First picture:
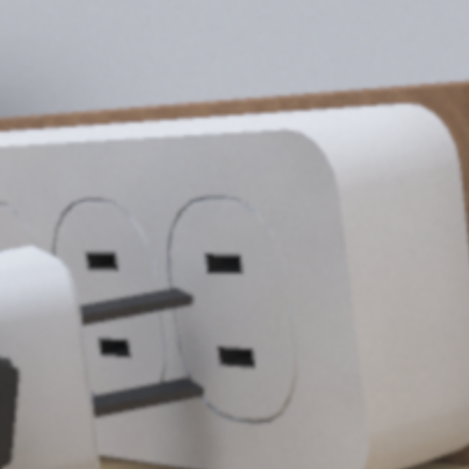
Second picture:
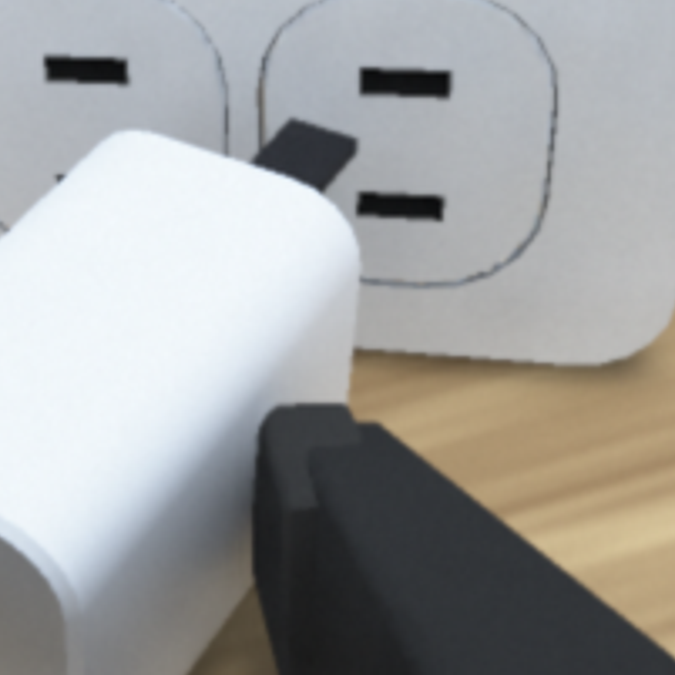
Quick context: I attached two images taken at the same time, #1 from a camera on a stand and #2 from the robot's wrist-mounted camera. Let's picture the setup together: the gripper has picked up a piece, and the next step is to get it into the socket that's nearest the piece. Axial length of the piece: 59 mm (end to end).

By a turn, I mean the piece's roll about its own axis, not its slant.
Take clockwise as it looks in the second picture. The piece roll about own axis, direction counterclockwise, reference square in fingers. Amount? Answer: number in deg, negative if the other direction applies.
1.0
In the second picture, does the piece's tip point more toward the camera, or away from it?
Away
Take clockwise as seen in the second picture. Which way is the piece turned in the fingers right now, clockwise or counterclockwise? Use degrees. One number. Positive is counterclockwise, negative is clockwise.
1.0
